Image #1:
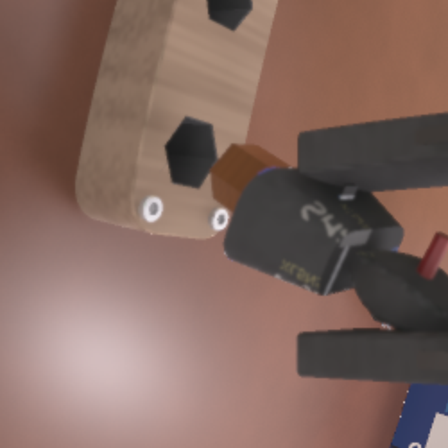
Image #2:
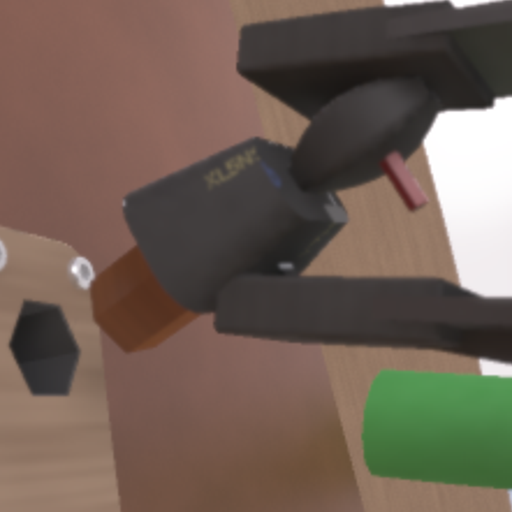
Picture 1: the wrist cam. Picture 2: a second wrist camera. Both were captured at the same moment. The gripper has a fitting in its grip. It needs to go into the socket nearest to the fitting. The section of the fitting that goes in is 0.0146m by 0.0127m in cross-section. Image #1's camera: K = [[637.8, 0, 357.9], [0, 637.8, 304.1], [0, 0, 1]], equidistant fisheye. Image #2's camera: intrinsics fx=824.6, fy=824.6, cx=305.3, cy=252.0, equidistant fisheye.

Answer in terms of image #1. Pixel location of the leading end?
(233, 170)
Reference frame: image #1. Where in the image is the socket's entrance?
(192, 153)
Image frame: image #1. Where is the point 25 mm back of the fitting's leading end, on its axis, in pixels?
(318, 228)
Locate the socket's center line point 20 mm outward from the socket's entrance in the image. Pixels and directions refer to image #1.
(259, 161)
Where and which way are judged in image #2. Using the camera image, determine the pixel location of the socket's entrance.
(46, 348)
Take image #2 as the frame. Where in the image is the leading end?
(119, 317)
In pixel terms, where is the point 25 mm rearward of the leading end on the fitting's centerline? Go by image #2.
(241, 227)
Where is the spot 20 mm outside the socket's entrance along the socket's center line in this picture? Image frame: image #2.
(144, 327)
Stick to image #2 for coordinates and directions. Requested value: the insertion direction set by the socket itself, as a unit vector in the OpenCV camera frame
[-0.90, 0.22, 0.37]
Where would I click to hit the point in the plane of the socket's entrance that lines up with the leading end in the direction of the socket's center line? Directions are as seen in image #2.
(50, 333)
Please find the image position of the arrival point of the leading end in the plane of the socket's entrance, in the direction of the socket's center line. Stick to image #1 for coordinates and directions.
(185, 163)
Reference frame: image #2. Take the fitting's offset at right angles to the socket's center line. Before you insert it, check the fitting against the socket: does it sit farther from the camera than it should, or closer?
Farther
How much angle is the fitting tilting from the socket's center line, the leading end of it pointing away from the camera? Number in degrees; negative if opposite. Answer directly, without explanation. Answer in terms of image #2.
-2
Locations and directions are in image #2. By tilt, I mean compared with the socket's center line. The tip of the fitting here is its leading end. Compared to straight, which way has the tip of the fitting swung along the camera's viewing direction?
Toward the camera
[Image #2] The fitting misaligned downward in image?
No
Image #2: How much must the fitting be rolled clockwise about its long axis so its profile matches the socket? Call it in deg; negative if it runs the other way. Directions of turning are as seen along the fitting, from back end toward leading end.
+10
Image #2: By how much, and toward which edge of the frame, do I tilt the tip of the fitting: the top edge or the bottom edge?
20° toward the top edge
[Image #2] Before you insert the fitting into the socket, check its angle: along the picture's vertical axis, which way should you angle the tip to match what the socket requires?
Up
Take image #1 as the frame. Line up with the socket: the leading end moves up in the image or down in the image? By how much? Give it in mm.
2.6 mm up
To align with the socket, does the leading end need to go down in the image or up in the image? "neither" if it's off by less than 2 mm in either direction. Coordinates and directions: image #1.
Up
